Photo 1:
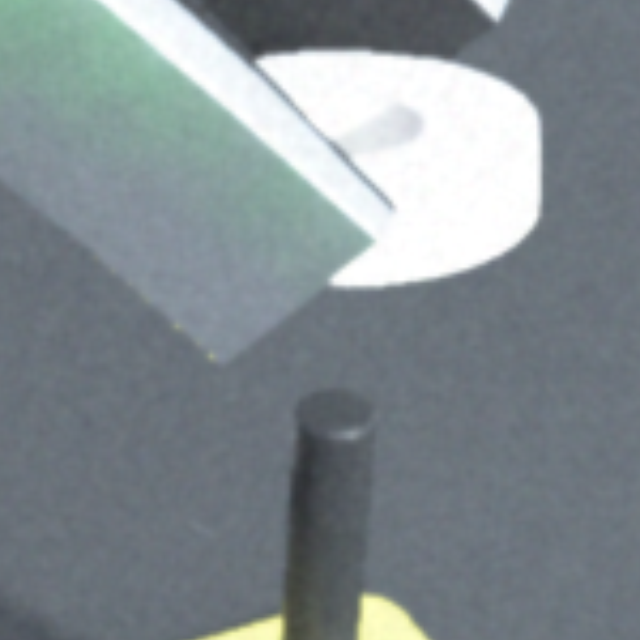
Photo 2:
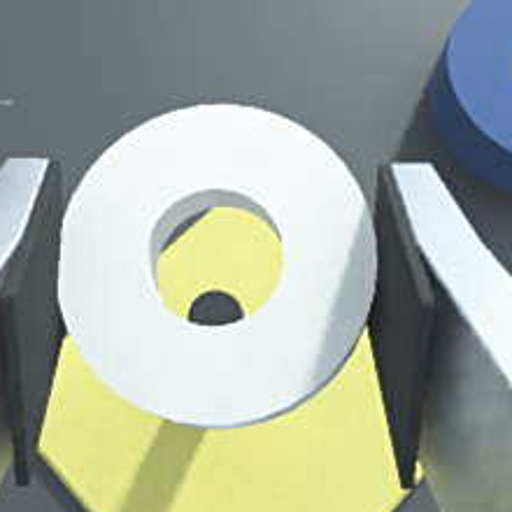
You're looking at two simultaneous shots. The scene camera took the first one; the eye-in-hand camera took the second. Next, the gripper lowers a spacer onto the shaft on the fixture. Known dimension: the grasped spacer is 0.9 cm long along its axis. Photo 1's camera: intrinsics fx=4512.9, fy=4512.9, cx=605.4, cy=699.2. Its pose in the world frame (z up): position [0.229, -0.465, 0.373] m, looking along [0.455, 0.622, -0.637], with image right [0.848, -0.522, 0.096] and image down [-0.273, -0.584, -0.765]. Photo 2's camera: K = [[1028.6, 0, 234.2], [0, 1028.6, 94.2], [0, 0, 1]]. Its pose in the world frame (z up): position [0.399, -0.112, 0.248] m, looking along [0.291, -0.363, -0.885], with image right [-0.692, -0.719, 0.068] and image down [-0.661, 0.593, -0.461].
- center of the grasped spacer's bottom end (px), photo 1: (344, 205)
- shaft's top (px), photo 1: (336, 410)
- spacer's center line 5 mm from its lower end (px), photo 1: (343, 158)
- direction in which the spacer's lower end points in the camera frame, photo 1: [-0.02, 0.87, 0.49]
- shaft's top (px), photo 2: (216, 316)
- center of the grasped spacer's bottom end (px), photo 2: (221, 270)
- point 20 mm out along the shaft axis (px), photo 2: (224, 275)
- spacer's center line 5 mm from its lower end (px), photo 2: (217, 262)
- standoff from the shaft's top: 24.6 mm
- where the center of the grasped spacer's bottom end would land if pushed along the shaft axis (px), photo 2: (212, 322)
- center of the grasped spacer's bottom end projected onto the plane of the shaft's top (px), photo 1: (330, 405)
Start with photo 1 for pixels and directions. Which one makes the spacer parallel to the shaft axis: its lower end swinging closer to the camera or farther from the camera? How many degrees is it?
farther, 10 deg
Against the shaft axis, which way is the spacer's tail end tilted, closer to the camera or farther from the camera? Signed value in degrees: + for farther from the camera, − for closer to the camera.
10
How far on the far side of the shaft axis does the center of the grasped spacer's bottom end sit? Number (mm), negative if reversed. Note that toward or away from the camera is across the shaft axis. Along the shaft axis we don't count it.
0.7
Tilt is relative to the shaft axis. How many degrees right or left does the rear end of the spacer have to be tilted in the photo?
4° right.
